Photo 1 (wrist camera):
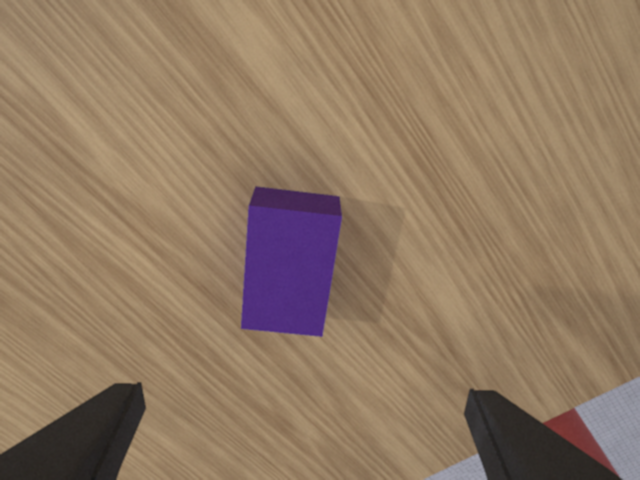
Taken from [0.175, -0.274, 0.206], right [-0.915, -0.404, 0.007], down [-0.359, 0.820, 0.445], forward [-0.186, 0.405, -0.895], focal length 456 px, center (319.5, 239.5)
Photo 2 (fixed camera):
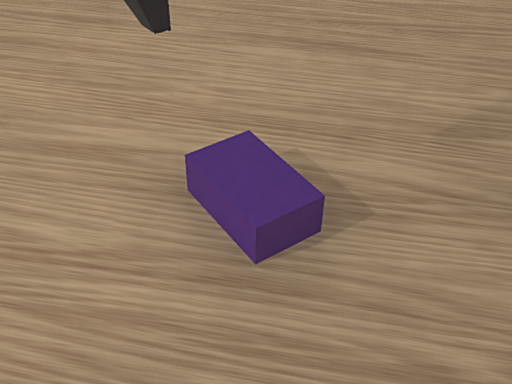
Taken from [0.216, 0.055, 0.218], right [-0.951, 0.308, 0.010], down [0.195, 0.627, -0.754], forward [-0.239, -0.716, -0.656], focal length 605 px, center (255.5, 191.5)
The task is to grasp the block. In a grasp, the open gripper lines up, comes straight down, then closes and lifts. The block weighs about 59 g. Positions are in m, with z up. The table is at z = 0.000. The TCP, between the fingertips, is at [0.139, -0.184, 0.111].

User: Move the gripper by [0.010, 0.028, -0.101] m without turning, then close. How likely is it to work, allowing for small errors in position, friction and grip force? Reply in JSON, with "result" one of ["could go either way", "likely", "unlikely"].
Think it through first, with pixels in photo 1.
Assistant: Open fingertips: [178, 275] and [360, 279]
Their height above the table: 0.009 m
Way in: clear.
The fingers overlap it by 0.015 m from their tips.
Width at the pads: 0.041 m
Once gripped, the pads press on it about 5° from head-on.
Weight: about 59 g
Center of mass: [289, 263], 0.010 m horizontally from the middle of where it's gripped
The pads can hold that.
Answer: {"result": "likely"}
